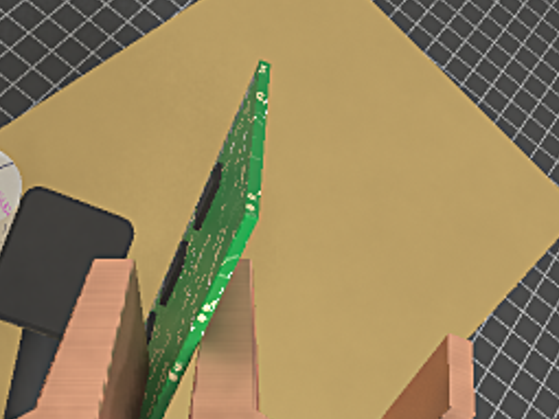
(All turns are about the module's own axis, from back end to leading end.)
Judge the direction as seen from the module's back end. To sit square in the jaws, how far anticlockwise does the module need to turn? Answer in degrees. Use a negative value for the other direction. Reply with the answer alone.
+24.3
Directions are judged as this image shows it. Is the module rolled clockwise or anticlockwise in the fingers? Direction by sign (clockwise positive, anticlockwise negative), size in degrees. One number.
+24.3
